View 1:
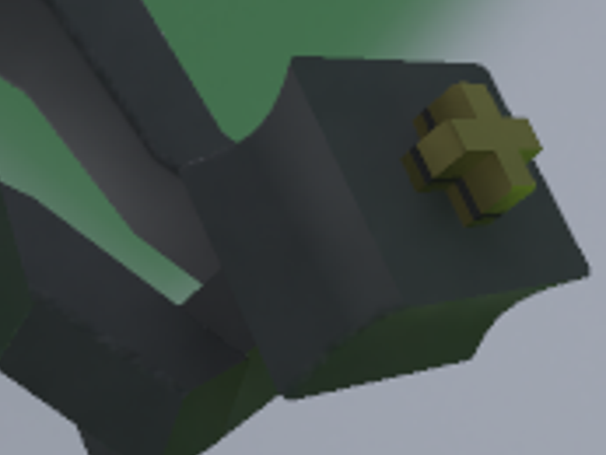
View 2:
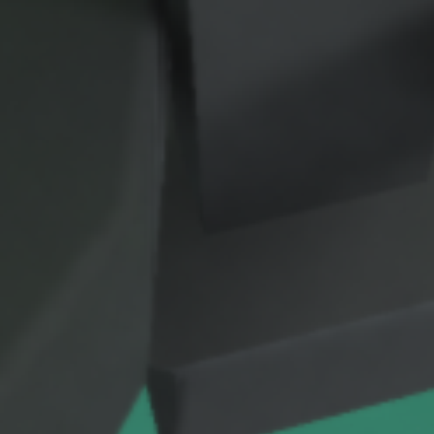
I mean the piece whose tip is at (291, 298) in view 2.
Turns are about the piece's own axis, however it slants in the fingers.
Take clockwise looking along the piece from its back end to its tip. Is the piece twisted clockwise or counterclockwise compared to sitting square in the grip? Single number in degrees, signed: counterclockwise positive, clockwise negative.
15.0
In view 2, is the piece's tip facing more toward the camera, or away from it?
away
